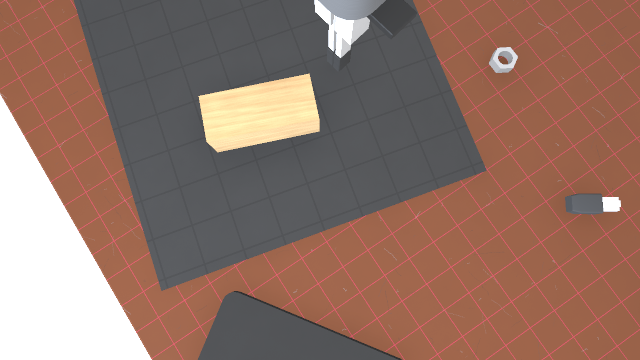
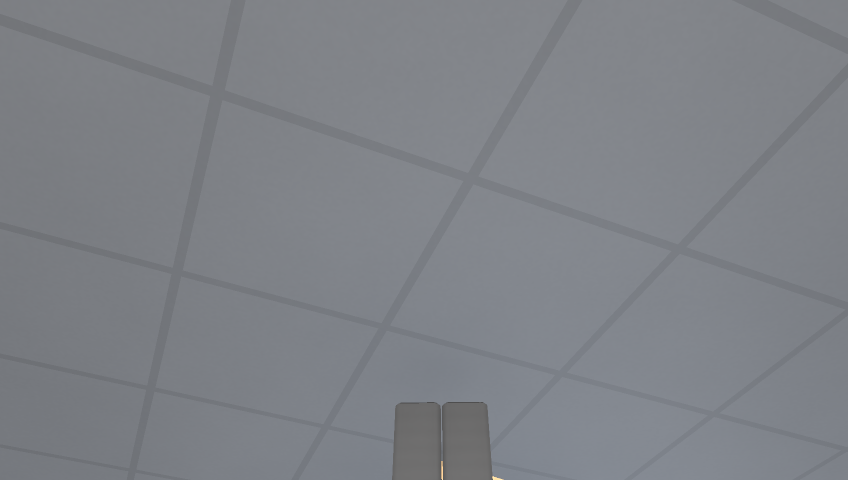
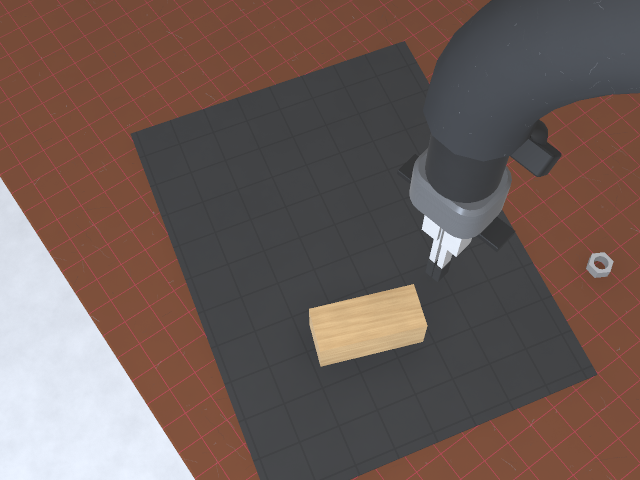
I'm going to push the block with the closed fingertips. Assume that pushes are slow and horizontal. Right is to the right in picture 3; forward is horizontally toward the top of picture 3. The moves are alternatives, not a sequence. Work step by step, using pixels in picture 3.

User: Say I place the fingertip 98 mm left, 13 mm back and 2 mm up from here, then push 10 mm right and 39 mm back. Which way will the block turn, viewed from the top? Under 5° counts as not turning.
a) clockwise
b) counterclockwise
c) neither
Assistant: Center of mass: (366, 325)
Path: (324, 284) to (336, 327)
Looking along the push, its line passes 24 mm right of the center of mass.
Pushing on the right turns it counterclockwise.
Answer: b

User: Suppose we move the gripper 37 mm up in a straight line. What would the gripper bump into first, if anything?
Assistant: Path of the gripper's tip: (436, 271) to (441, 253)
Height above the table: 11 mm to 48 mm
Nothing is in the way.
Answer: Nothing

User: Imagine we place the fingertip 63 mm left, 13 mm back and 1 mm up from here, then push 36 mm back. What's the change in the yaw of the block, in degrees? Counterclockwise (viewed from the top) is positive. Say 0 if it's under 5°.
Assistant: Center of mass: (366, 325)
Path: (365, 285) to (366, 324)
The line of the push goes through the center of mass.
That leaves almost no lever to turn it.
Answer: 0

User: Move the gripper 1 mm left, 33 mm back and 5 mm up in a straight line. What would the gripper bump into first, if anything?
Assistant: Path of the gripper's tip: (436, 271) to (438, 305)
Height above the table: 11 mm to 16 mm
Nothing is in the way.
Answer: Nothing

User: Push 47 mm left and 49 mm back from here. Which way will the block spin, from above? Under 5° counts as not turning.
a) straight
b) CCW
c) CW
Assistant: Center of mass: (366, 325)
Path: (436, 271) to (384, 324)
Looking along the push, its line passes 9 mm left of the center of mass.
Pushing on the left turns it clockwise.
Answer: c
